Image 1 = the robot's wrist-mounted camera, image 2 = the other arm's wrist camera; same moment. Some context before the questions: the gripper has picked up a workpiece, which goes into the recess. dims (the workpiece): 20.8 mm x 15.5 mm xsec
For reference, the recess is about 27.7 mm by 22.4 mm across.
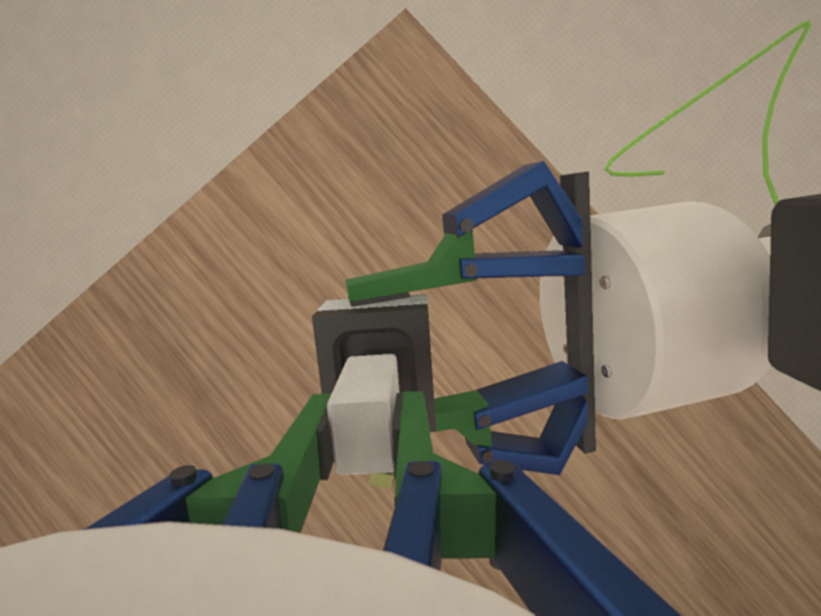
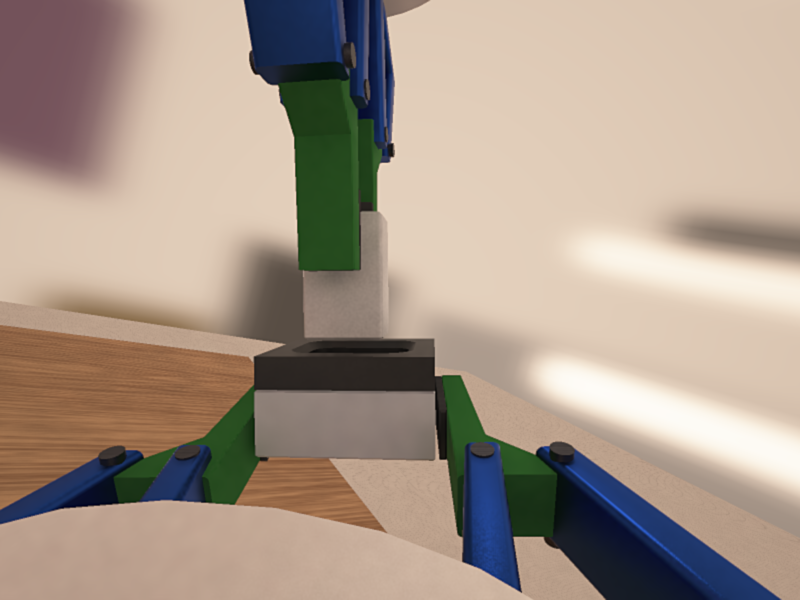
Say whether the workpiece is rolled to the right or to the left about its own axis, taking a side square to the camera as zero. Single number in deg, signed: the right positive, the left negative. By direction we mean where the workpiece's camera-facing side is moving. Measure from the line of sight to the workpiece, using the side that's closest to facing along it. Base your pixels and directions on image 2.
-11
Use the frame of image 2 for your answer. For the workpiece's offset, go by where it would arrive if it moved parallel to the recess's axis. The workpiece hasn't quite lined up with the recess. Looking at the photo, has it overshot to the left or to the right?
It has overshot to the left.
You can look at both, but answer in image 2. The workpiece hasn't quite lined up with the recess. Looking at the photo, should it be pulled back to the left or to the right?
It should be pulled back to the right.
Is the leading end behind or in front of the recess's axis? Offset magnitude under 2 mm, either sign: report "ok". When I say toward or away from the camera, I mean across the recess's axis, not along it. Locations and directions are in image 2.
ok
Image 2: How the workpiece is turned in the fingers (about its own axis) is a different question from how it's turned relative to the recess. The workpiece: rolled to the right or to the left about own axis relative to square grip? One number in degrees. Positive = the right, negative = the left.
2
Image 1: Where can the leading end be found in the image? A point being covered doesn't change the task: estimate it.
(374, 385)
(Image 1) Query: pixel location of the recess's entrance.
(375, 375)
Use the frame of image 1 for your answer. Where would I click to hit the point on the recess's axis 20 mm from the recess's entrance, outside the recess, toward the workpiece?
(369, 402)
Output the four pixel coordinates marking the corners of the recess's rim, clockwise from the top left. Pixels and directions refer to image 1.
(337, 337), (406, 332), (413, 412), (346, 416)
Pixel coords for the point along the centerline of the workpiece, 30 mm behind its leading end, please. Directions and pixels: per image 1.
(362, 432)
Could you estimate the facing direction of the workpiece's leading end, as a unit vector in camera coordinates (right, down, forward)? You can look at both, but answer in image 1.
[0.02, -0.23, 0.97]
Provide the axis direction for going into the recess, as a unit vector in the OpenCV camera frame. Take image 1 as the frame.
[0.02, -0.23, 0.97]
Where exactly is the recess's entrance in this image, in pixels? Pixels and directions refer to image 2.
(356, 346)
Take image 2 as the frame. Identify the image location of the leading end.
(348, 336)
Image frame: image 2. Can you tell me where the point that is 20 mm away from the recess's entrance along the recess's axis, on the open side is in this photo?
(356, 272)
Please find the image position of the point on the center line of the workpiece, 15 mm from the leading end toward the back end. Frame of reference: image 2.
(347, 282)
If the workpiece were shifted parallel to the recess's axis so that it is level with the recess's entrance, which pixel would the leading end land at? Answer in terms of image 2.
(348, 345)
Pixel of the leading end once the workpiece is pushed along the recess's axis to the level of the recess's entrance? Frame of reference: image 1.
(375, 382)
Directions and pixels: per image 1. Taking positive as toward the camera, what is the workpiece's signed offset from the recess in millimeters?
-2 mm
